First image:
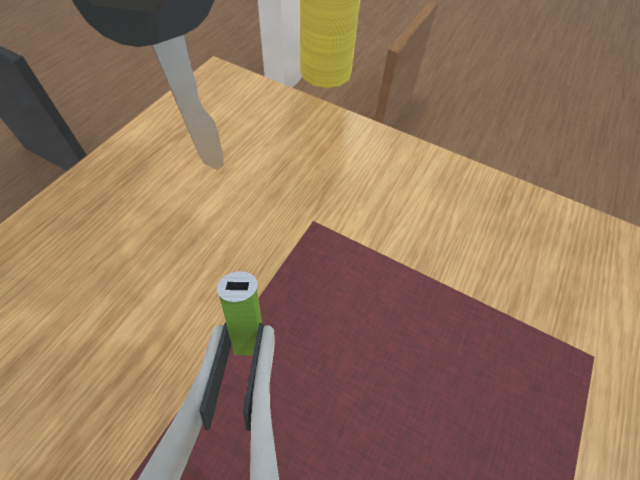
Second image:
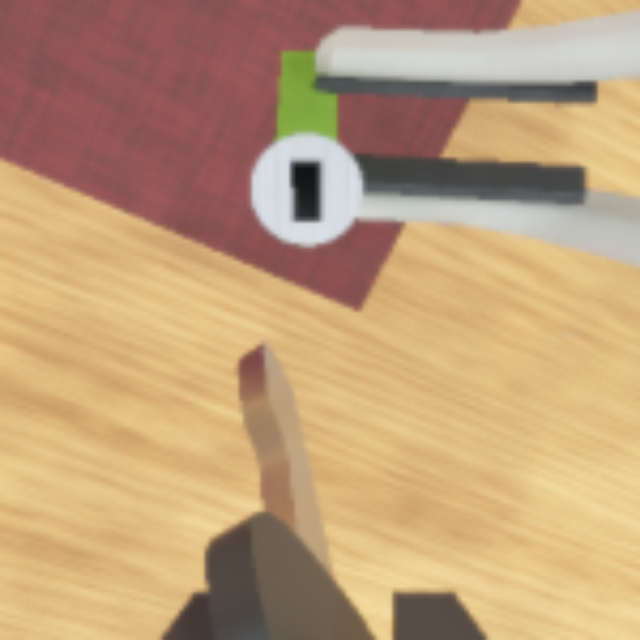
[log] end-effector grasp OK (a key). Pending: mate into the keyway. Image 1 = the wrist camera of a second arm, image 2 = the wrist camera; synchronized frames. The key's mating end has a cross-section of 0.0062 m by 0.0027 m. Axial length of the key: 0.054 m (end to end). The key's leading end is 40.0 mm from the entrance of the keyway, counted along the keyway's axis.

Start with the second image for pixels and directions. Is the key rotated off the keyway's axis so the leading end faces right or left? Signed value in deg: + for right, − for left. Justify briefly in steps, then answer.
Leading end at [258, 356]
30 mm back along its center line: [302, 576]
If it were straight, that would be at [244, 541]
The difference has a component of 59.4 px right
At about 13.54 px/mm, that's 59.4 / 13.54 = 4.4 mm
Its rear end leans asin(4.4 / 30) = 8° that way, so its leading end points left
Answer: -8
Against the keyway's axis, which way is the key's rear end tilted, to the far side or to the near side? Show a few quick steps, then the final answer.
If it were straight, the key would be seen about 26° from end-on
It's seen about 33° from end-on
Its rear end leans 33 - 26 = 7° to the far side, so its leading end points to the near side
Answer: far side
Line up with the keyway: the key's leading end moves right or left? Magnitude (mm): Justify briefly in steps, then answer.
Leading end at [258, 356], keyway at [306, 190]
Gap along the axis ≈ 40.0 mm
Pushed straight in, it lands at [270, 191]
Its miss has a component of 35.9 px left
Scale that way ≈ 9.21 px/mm
Offset = 35.9 / 9.21 = 3.9 mm
Answer: right, 3.9 mm
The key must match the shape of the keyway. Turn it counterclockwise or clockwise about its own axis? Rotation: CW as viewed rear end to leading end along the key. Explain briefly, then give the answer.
Across its leading end, its midline runs from [245, 364] to [271, 348]
Matched to the keyway, that would run from [243, 357] to [273, 355]
So it's rolled about 31° counterclockwise
Answer: clockwise
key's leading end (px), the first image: [217, 165]
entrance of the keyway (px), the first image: [237, 286]
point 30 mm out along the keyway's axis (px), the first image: [221, 208]
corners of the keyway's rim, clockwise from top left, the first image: [227, 281], [249, 282], [247, 290], [225, 290]
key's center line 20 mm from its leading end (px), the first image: [187, 88]
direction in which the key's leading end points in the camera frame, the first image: [0.11, 0.63, 0.77]
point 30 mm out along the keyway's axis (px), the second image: [304, 307]
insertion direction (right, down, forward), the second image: [0.00, -0.63, 0.78]
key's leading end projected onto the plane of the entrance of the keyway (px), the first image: [239, 276]
